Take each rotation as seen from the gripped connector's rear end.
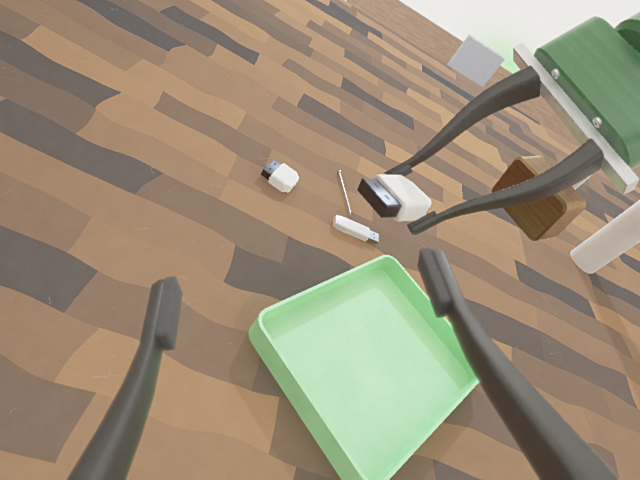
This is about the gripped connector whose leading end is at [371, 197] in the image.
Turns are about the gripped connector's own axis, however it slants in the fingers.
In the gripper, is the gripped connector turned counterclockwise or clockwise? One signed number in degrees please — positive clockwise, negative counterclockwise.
16

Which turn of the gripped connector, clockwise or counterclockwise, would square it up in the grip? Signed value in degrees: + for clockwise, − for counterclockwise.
-16
